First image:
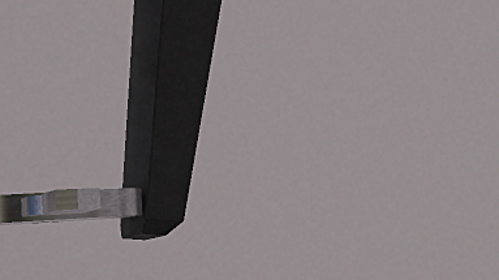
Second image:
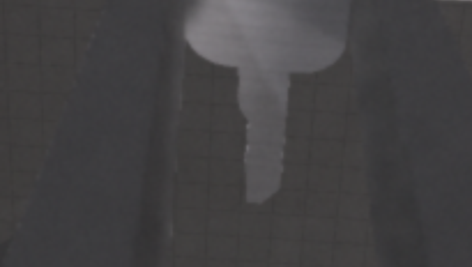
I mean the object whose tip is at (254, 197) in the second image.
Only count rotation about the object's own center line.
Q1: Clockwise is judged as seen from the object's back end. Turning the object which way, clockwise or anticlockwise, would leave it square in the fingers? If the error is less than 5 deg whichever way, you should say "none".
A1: Anticlockwise
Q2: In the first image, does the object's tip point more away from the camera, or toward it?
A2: Toward
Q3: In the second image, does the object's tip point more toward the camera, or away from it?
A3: Away
